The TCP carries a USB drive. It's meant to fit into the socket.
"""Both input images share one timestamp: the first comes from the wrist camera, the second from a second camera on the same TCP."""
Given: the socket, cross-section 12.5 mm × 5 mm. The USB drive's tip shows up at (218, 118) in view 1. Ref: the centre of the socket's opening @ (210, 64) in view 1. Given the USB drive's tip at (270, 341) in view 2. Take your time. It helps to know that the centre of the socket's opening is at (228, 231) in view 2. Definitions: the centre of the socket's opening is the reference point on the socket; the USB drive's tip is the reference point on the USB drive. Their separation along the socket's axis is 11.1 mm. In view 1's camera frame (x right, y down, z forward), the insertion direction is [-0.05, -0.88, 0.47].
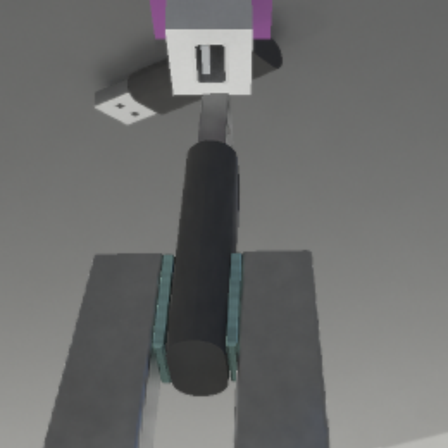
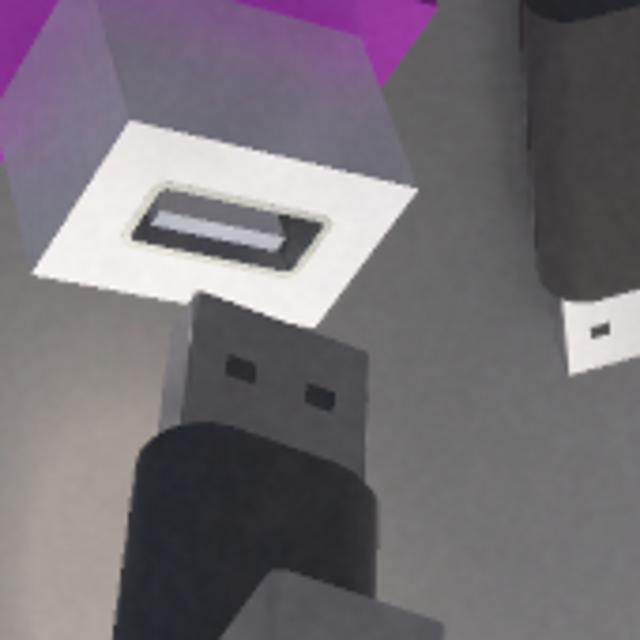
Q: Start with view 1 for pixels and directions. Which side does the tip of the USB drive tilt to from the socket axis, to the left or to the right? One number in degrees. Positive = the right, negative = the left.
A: 3.4
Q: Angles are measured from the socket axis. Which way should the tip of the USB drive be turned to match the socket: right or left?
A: Left
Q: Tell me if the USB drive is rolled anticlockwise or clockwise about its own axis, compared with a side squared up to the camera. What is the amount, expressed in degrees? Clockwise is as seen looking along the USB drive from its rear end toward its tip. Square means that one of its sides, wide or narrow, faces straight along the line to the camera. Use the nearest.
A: Anticlockwise, 7.9 degrees
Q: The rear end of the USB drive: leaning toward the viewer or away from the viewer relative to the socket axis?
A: Toward
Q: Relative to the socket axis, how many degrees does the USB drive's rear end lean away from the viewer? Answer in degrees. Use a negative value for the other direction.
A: -17.4
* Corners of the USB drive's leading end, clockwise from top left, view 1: (202, 92), (229, 92), (234, 142), (208, 142)
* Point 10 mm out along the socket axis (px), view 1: (210, 113)
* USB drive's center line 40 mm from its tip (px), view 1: (201, 320)
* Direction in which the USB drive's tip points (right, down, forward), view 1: [-0.02, -0.70, 0.72]
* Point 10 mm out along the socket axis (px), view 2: (263, 343)
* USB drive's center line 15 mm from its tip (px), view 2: (255, 520)
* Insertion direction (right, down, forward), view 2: [-0.30, -0.75, 0.60]
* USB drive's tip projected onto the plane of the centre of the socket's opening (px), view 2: (231, 215)
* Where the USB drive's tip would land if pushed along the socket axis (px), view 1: (218, 62)
